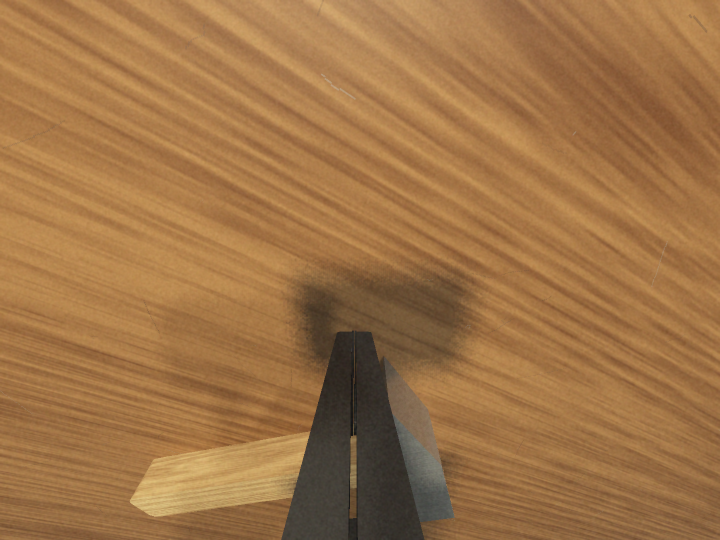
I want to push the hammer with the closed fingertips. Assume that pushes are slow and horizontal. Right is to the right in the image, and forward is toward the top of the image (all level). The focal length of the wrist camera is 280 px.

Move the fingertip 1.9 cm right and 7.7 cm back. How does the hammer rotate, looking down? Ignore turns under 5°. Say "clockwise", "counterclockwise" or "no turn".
clockwise

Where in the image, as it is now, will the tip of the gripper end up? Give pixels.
[389, 438]

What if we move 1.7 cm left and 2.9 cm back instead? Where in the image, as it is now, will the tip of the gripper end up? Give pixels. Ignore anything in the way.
[319, 382]

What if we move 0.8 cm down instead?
[354, 323]

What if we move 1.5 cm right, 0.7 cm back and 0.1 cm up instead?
[388, 350]
